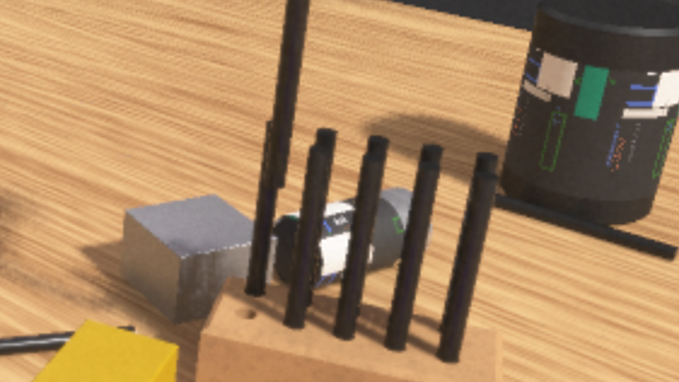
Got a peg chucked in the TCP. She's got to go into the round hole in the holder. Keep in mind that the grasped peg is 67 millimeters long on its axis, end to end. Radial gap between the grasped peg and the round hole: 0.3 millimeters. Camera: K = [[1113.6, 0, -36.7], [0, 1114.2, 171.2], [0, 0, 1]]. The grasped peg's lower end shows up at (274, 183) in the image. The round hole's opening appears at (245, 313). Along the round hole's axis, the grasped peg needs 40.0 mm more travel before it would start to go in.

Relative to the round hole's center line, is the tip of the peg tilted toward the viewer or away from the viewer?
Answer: Away
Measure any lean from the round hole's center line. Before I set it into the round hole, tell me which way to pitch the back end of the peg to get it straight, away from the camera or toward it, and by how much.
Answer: Away from the camera by 14.1°
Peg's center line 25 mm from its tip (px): (284, 104)
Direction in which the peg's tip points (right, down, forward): [0.07, 0.79, 0.61]
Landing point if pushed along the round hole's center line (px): (257, 314)
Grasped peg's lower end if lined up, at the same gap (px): (262, 182)
